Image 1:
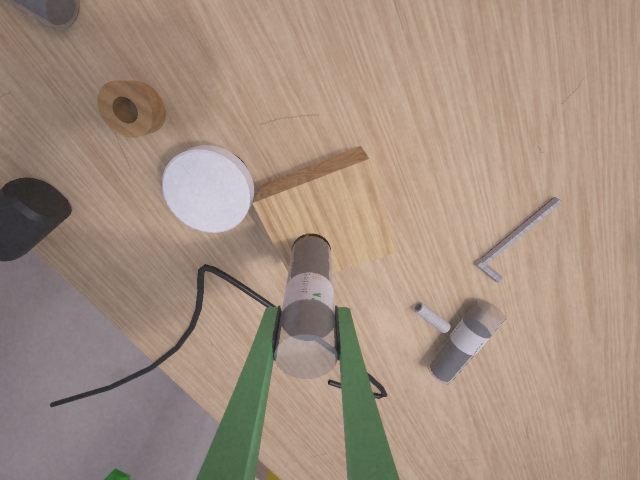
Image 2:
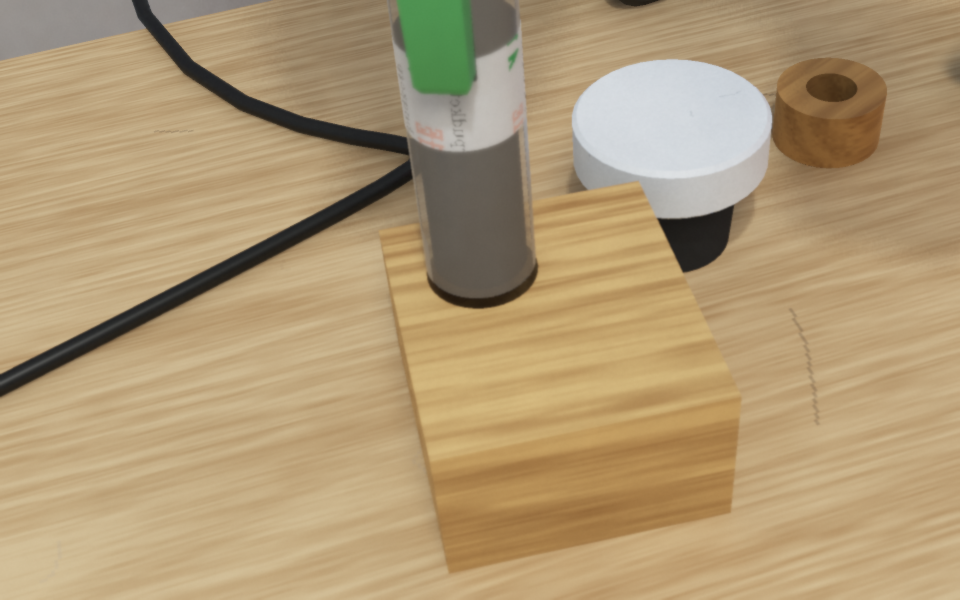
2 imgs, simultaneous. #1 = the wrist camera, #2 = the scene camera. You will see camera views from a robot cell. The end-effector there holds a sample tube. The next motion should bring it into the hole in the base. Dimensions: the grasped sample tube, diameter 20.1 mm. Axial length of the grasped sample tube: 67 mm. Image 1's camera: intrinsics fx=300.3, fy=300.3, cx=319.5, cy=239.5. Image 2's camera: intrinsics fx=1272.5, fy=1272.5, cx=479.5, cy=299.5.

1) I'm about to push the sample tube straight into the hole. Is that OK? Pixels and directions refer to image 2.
Yes. It's lined up and straight, so guide it straight in.
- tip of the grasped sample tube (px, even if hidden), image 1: [311, 252]
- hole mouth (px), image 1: [311, 251]
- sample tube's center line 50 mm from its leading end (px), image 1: [307, 320]
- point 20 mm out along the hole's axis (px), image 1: [310, 272]
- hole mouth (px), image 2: [482, 269]
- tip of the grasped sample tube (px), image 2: [481, 263]
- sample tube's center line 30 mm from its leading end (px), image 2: [467, 131]
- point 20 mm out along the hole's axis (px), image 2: [473, 184]
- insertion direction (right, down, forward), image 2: [0.08, 0.72, 0.69]
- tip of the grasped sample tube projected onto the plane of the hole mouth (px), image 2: [481, 270]
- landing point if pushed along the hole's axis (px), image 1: [311, 251]
